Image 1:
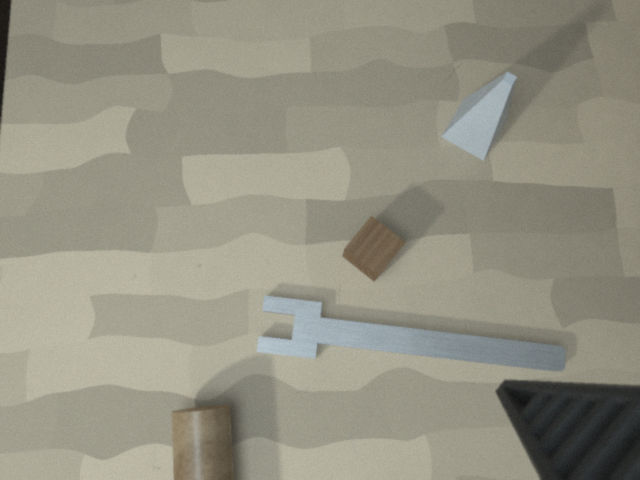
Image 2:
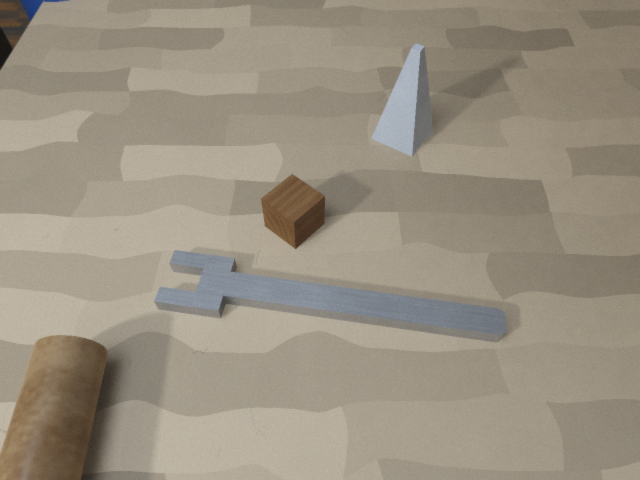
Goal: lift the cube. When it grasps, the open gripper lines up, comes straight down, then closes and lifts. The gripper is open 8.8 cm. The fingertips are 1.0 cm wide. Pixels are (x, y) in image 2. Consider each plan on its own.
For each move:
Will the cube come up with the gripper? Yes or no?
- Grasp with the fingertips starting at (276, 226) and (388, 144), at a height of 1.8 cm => Yes
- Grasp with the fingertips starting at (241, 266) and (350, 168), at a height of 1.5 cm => Yes
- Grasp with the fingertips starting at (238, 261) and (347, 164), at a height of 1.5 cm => Yes
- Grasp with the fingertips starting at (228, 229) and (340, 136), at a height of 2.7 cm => No
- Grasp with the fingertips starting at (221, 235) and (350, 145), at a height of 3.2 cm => No
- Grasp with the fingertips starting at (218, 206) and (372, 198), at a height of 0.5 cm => No
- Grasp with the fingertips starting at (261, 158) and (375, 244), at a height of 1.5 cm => Yes
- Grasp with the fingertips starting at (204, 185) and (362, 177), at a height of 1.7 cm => No
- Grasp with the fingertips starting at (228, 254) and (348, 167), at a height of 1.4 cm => Yes
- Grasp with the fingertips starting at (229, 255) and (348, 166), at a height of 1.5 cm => Yes
